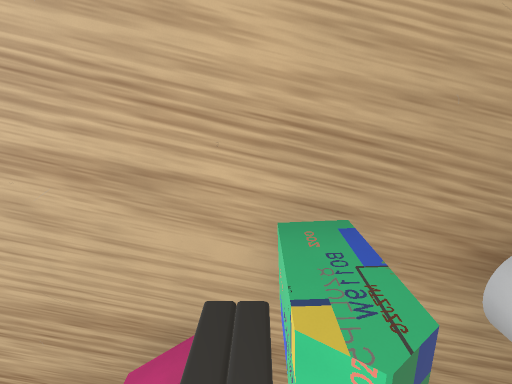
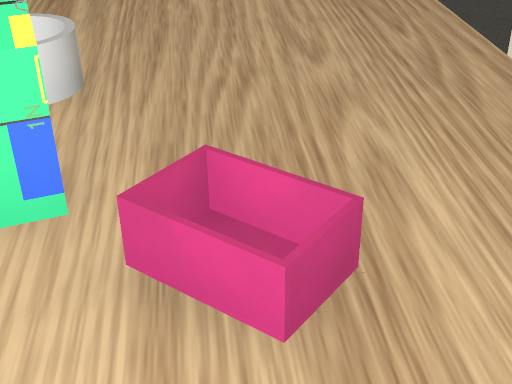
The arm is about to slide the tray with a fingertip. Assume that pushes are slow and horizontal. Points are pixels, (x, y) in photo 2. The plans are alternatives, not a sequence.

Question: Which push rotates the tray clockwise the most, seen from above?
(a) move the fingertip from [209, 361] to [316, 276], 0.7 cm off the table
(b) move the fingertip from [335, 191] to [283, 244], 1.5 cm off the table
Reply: (b)

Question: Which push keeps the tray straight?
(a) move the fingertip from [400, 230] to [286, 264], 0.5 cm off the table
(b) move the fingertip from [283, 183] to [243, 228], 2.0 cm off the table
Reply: (b)

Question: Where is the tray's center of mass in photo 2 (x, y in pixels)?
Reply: [240, 239]
